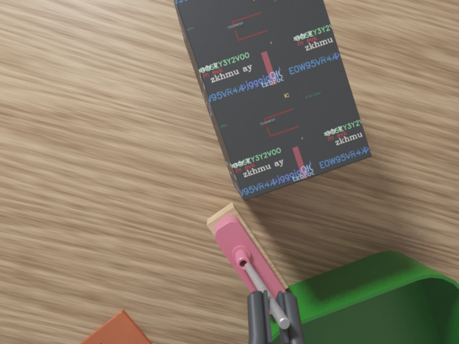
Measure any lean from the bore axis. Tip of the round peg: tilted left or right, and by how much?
Left by 5.7°
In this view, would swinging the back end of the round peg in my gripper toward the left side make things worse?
No
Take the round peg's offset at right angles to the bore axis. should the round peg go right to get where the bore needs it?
no
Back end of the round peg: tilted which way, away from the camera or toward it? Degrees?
Toward the camera, 1.9°
